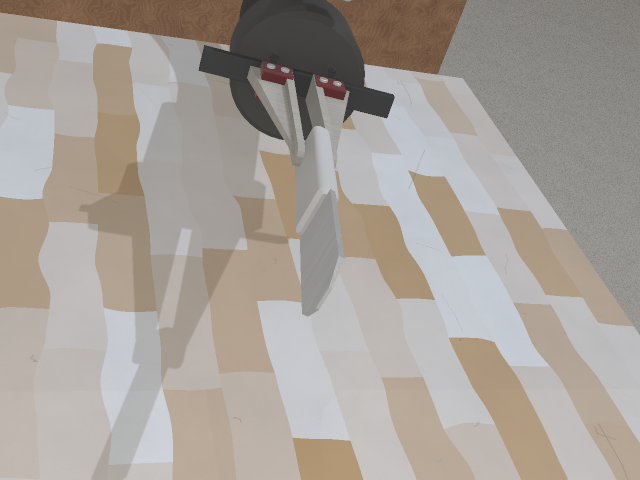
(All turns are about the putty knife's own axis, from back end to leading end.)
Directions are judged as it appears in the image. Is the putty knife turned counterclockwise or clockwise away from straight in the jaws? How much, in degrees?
13 degrees clockwise

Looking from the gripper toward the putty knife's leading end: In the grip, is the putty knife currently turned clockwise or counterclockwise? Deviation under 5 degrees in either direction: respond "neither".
counterclockwise
